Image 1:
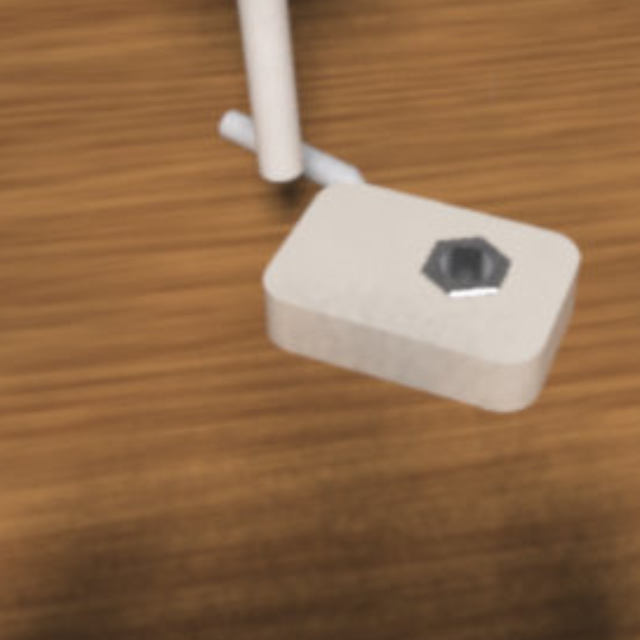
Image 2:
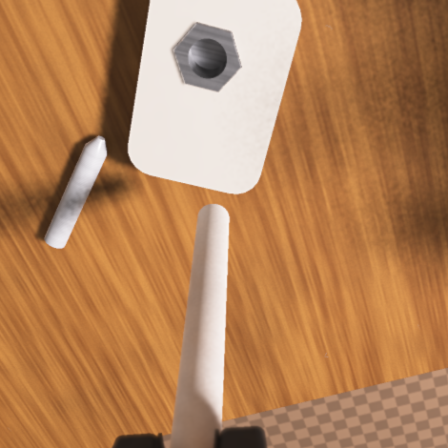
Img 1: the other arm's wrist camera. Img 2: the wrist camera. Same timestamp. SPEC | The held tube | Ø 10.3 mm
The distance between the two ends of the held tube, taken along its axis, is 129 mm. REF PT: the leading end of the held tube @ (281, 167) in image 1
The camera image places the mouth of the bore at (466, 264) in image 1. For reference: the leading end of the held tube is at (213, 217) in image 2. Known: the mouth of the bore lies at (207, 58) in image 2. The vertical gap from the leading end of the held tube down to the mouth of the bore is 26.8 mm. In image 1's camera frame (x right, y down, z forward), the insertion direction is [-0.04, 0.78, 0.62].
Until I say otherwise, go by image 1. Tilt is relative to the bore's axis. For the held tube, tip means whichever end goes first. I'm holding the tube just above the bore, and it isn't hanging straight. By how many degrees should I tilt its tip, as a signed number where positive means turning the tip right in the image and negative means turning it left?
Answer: -2°
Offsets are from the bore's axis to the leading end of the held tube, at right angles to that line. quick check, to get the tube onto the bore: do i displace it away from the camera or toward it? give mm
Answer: toward the camera, 5 mm
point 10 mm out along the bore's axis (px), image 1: (468, 233)
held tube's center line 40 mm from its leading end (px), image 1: (264, 21)
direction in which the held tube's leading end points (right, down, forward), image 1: [0.00, 0.78, 0.63]
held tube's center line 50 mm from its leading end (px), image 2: (206, 309)
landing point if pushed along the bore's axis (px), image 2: (217, 185)
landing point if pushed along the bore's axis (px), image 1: (286, 252)
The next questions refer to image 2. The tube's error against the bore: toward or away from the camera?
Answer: Away
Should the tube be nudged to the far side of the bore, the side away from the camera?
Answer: No
